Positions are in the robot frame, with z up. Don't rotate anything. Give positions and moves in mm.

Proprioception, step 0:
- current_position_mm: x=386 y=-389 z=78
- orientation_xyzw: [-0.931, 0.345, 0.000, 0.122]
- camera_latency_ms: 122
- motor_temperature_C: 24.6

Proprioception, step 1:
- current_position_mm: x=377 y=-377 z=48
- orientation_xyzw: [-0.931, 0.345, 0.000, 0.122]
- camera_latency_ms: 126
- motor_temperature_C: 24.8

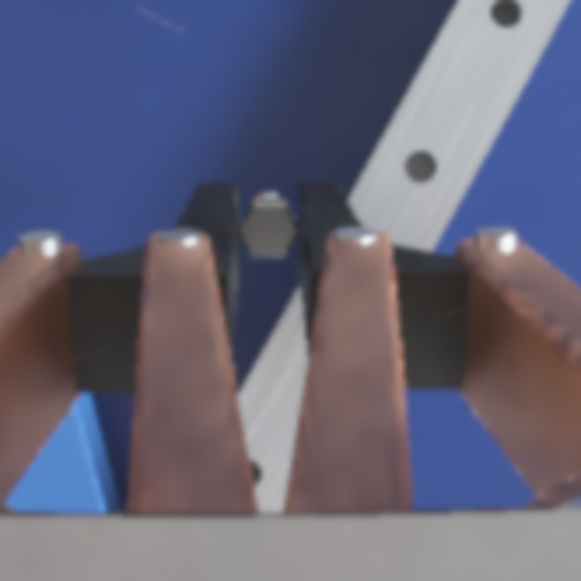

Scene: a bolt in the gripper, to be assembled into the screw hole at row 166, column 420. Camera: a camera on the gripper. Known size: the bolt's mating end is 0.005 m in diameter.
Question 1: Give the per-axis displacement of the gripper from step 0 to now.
x=-9 y=12 z=-30
